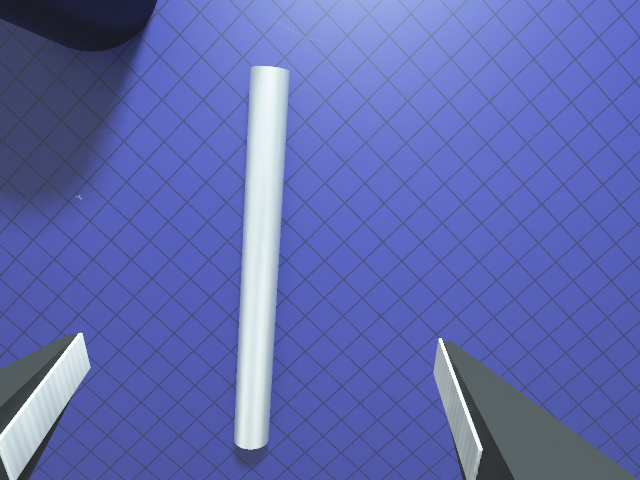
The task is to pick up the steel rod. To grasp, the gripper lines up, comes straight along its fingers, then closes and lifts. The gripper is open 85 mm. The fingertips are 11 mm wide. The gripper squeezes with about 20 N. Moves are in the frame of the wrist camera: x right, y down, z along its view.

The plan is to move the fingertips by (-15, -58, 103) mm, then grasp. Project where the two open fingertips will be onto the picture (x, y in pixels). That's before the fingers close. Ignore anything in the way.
(164, 173) and (348, 176)

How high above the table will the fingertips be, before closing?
13 mm

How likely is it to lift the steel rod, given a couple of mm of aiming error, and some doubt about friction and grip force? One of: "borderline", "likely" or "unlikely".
borderline

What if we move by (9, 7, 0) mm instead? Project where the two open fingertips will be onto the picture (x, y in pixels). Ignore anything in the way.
(124, 377) and (473, 383)

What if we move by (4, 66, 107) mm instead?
(207, 437) and (388, 440)

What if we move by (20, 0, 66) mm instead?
(223, 310) and (445, 313)

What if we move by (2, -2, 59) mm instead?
(172, 308) and (402, 311)

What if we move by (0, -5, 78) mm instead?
(180, 292) and (389, 296)

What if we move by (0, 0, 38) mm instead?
(144, 323) and (407, 327)

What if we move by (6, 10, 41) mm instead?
(165, 352) and (423, 357)
